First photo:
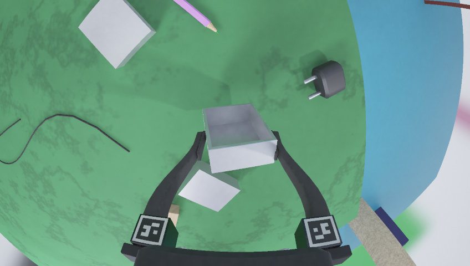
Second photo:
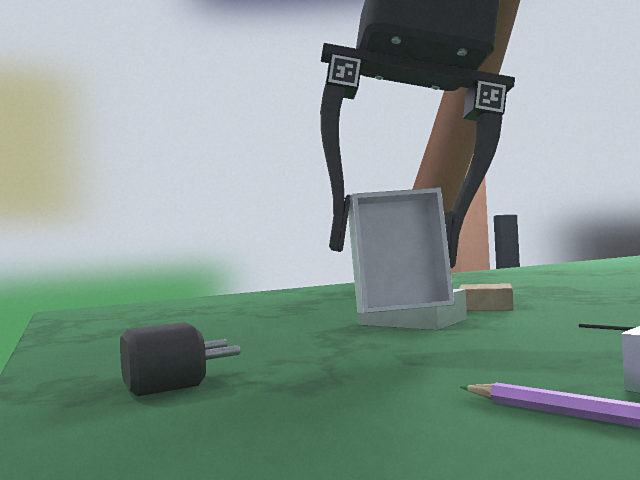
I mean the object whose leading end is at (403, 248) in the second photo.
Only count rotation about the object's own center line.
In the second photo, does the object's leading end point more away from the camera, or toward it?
toward
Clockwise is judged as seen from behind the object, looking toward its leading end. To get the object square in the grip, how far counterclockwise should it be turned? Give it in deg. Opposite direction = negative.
13
